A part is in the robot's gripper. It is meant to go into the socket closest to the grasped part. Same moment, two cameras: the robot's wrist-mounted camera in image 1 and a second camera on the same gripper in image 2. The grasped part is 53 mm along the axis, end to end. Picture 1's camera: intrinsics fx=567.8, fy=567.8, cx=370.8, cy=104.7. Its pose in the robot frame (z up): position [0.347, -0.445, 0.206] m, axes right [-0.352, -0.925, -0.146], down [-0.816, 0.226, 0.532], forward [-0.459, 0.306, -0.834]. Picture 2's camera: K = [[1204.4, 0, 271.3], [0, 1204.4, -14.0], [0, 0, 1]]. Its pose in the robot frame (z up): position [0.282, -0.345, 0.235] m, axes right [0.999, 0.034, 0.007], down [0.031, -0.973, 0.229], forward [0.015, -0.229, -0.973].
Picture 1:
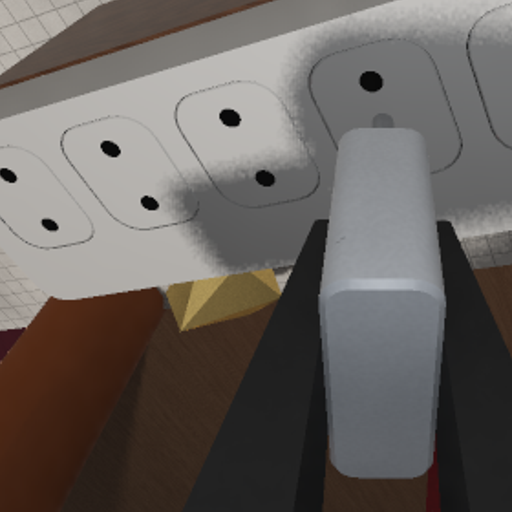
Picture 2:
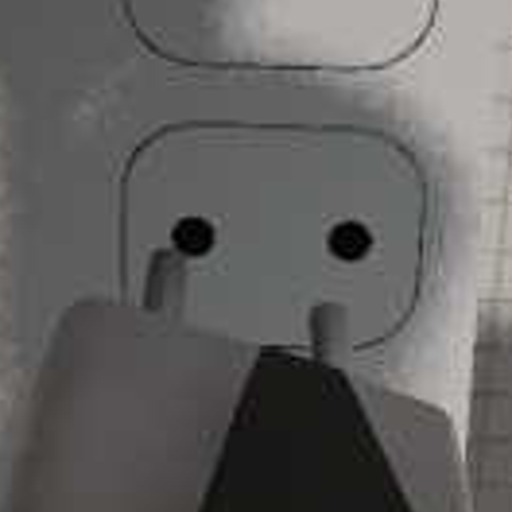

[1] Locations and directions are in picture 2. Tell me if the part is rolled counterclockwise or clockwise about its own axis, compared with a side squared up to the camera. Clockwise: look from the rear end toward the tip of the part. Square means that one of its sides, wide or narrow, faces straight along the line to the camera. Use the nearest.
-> clockwise
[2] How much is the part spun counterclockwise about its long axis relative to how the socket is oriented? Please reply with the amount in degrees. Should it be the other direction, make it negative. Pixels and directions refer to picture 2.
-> -20
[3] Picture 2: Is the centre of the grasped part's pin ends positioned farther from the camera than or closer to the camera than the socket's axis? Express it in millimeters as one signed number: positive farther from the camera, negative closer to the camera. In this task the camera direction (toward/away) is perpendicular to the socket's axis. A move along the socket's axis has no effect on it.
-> 0.0
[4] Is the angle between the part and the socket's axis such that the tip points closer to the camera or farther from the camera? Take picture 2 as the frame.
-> closer
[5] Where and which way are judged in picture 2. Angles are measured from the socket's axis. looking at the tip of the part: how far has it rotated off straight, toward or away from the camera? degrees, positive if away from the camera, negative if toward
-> -8°
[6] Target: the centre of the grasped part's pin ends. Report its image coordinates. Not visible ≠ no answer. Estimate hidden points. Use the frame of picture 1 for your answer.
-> (382, 160)
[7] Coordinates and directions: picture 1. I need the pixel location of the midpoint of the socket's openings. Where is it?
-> (385, 116)
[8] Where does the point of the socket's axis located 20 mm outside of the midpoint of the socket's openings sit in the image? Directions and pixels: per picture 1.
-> (373, 172)
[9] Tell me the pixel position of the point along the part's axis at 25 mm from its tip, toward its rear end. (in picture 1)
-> (382, 244)
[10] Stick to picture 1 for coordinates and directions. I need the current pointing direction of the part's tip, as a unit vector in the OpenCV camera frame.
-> [0.02, -0.49, 0.87]
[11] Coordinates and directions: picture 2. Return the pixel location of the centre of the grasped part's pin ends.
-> (249, 288)
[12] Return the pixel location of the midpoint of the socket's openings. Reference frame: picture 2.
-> (271, 239)
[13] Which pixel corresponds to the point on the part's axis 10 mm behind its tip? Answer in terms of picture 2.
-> (248, 346)
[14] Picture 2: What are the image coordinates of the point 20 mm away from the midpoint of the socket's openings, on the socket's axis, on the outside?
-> (272, 321)
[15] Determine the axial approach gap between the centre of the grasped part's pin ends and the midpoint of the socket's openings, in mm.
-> 12.8
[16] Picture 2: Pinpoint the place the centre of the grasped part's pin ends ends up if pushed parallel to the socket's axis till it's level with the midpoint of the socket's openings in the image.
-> (250, 238)
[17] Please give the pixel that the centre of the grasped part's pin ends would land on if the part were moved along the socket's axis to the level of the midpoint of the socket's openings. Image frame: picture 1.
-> (389, 125)
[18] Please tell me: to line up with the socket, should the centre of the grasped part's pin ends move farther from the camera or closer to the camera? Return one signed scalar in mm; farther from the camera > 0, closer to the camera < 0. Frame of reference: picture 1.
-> -2.2
